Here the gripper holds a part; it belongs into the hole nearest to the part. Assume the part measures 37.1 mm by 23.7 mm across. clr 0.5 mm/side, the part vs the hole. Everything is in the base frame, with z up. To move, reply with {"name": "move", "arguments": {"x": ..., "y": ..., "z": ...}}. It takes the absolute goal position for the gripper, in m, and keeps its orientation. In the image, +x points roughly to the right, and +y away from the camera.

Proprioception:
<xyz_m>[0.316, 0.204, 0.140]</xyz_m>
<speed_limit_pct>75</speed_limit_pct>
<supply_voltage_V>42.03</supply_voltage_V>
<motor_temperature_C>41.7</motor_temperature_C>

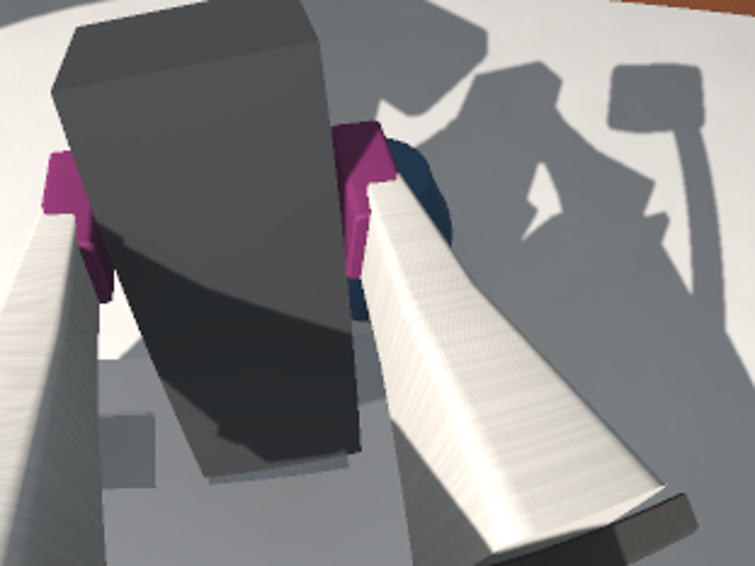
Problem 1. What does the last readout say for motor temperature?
41.7 C
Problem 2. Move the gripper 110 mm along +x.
{"name": "move", "arguments": {"x": 0.426, "y": 0.204, "z": 0.140}}
